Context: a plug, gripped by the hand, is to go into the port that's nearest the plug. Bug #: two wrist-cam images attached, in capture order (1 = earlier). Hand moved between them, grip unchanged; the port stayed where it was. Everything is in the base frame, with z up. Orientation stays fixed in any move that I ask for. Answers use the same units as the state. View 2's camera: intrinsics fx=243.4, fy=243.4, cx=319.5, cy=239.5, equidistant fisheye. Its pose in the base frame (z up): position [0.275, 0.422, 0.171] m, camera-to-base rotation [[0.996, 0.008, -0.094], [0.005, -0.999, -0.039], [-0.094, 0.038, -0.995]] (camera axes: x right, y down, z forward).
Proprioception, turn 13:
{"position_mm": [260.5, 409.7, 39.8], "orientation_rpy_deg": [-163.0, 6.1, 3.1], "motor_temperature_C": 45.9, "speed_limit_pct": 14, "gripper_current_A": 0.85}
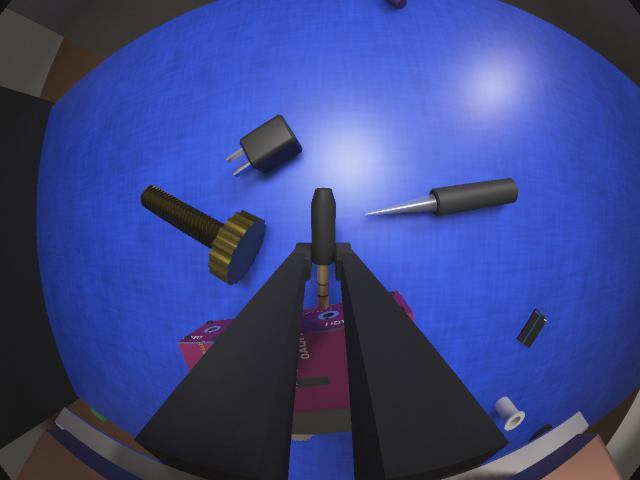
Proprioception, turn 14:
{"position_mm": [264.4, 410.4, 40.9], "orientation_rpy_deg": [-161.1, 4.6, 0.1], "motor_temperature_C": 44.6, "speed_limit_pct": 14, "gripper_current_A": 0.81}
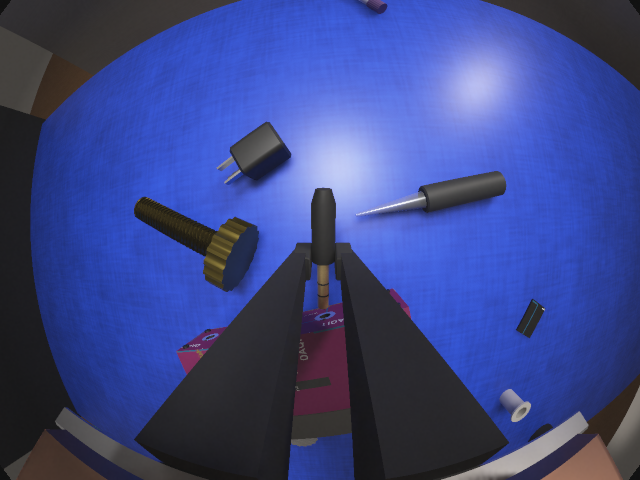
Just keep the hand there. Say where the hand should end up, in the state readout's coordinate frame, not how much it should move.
[264.4, 410.4, 40.9]

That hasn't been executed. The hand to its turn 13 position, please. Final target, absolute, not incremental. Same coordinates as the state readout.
[260.5, 409.7, 39.8]
